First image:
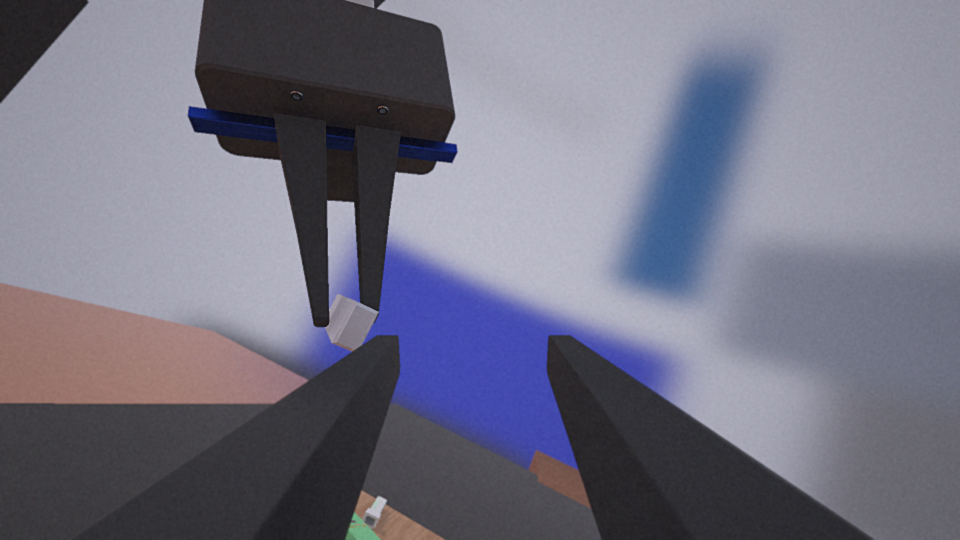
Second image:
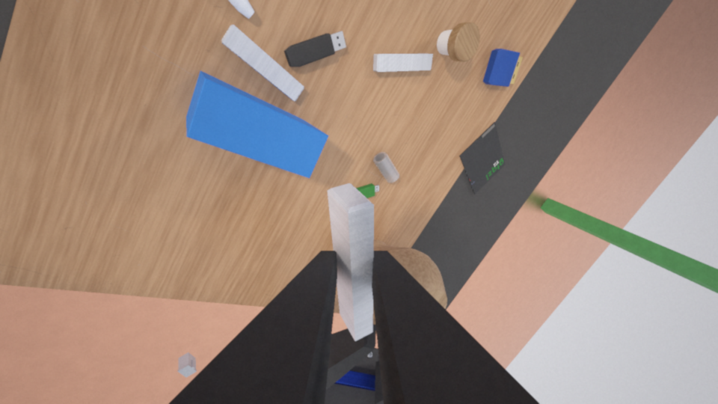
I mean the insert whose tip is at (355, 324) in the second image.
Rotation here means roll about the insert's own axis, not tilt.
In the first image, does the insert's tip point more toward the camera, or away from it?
toward
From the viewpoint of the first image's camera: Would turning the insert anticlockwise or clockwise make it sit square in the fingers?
anticlockwise
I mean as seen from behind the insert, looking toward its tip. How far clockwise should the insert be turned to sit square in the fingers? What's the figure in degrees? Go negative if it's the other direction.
27.8
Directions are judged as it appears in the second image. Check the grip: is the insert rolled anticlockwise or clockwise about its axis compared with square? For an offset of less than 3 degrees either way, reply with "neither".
anticlockwise
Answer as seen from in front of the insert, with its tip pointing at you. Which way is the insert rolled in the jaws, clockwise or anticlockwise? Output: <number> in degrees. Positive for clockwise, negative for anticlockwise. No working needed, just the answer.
27.8
